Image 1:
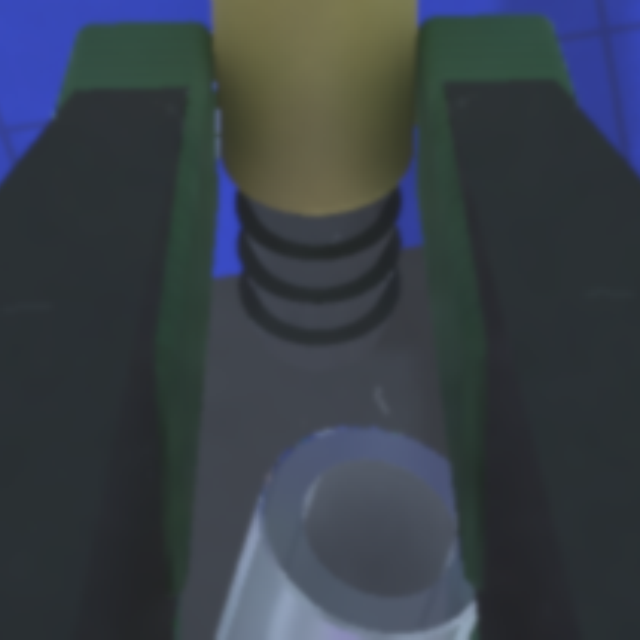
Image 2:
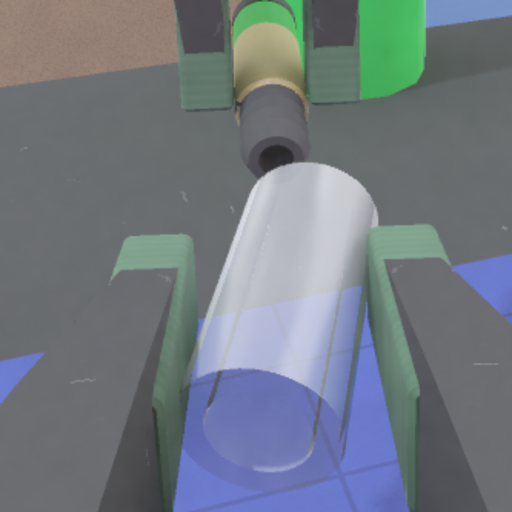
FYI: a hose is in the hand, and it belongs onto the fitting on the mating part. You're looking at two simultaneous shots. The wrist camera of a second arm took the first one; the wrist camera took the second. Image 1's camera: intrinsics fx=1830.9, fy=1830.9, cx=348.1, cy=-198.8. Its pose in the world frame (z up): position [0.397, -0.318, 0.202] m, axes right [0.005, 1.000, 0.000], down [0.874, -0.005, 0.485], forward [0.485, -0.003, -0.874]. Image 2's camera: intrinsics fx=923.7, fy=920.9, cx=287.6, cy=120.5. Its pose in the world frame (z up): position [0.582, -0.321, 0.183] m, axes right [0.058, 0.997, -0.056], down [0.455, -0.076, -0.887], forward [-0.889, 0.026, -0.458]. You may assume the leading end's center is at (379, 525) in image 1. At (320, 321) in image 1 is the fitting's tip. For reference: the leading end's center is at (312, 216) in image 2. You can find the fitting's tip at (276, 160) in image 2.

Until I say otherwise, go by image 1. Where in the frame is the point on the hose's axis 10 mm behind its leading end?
(343, 621)
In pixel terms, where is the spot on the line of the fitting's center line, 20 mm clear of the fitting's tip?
(324, 541)
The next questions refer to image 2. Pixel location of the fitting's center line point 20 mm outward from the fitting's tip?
(285, 252)
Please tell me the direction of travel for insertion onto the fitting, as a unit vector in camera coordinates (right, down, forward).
[-0.06, -0.49, 0.87]
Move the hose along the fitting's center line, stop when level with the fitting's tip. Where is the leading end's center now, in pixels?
(302, 146)
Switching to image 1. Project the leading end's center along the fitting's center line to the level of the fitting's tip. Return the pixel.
(380, 345)
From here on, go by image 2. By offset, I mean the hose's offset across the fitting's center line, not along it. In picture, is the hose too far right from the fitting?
Yes
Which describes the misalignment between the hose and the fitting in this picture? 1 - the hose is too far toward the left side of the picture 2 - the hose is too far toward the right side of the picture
2
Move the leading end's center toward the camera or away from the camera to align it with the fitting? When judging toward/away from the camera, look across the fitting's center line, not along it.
away
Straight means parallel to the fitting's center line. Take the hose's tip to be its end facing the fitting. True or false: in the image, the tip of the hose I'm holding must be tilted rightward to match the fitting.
False
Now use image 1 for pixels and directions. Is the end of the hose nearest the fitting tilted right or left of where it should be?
right
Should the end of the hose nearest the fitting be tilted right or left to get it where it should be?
left
